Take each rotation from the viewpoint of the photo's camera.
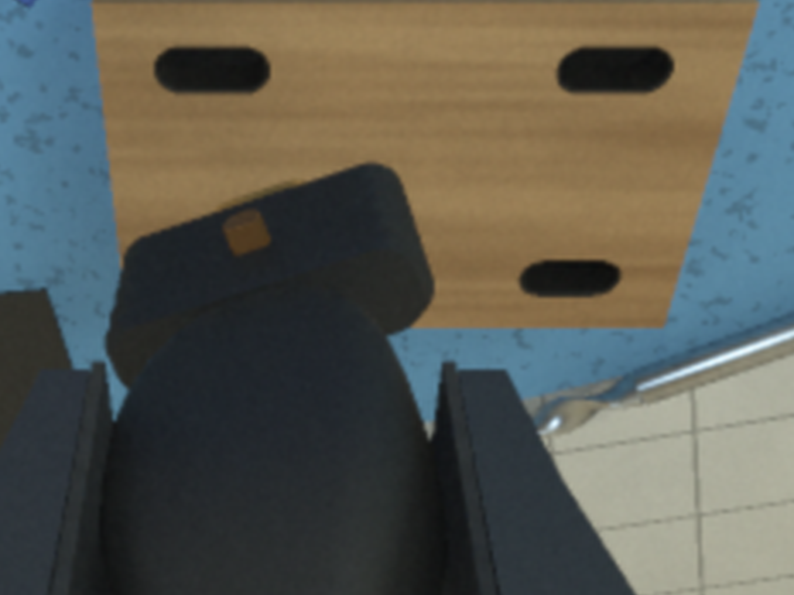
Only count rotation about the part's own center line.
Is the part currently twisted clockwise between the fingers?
no
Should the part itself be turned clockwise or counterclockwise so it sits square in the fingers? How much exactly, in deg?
clockwise, 19.5 deg
